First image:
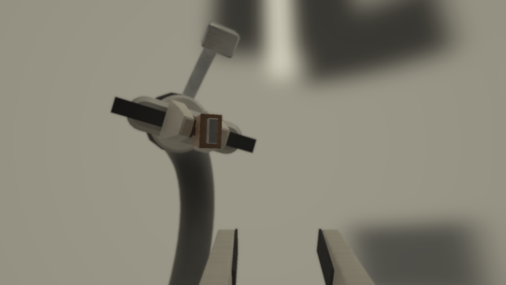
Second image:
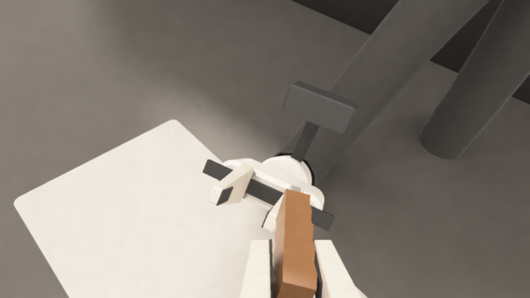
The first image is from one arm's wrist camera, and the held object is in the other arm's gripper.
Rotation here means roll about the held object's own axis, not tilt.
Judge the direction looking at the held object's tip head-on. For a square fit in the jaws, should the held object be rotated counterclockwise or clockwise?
Clockwise
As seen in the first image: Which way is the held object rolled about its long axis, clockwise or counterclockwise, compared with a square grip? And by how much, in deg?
14° counterclockwise
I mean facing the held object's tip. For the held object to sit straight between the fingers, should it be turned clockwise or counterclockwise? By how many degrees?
14° clockwise
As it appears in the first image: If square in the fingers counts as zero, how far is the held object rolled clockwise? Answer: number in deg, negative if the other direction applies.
-14
